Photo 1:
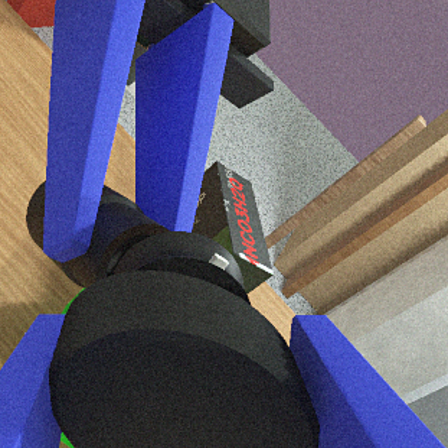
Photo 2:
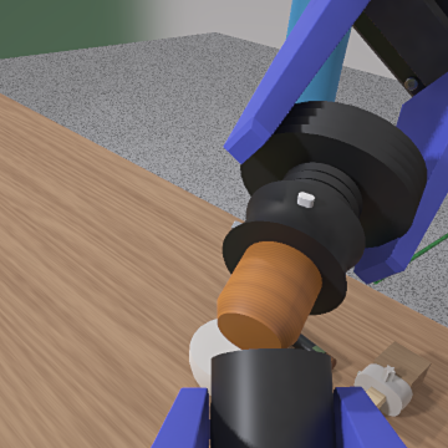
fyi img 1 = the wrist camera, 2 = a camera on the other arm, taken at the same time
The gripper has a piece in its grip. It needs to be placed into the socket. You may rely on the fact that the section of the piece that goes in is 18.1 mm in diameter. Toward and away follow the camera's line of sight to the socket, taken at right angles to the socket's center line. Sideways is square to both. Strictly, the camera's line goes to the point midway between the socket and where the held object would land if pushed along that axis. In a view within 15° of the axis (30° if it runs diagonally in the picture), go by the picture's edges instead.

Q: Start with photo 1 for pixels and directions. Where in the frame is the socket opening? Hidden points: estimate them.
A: (141, 271)
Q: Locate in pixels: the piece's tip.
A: (174, 258)
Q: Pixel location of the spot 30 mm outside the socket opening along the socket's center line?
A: (212, 327)
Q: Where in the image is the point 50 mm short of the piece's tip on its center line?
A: (183, 389)
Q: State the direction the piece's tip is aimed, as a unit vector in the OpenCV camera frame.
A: [0.04, -0.37, 0.93]
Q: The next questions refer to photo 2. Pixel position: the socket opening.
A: (270, 360)
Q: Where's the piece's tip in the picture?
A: (248, 335)
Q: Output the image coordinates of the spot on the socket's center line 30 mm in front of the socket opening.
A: (267, 228)
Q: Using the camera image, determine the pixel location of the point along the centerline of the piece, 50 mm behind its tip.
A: (330, 179)
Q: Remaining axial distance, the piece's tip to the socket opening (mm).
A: 4 mm
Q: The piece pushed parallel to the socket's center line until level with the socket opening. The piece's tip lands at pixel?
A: (248, 354)
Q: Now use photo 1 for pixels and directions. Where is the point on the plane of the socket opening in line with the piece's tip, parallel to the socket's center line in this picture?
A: (167, 253)
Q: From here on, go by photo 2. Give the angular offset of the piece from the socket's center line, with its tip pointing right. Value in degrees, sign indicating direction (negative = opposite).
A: -24
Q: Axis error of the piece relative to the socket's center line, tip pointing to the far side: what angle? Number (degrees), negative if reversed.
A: -19
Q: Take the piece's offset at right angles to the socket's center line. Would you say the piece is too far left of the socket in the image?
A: Yes
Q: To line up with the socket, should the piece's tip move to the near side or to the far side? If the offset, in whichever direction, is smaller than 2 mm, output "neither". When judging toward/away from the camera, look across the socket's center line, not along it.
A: far side
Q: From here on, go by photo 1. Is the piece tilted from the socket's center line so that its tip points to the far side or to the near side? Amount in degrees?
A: far side, 23°
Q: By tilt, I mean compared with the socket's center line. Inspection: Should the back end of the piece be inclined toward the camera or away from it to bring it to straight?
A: The back end should be inclined 23° away from the camera.
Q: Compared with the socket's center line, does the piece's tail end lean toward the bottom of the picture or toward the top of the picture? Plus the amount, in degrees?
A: down, 20°
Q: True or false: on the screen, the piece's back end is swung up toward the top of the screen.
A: False
